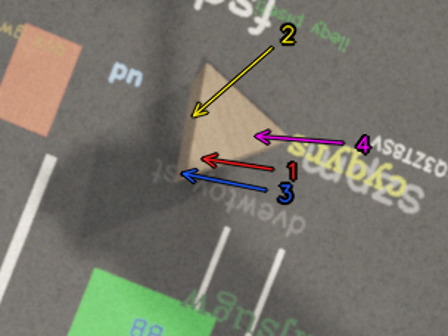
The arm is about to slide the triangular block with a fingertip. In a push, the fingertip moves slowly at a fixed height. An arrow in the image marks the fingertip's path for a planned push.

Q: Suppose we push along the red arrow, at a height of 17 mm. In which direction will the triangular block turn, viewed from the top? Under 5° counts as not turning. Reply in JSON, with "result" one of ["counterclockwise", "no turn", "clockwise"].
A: {"result": "clockwise"}
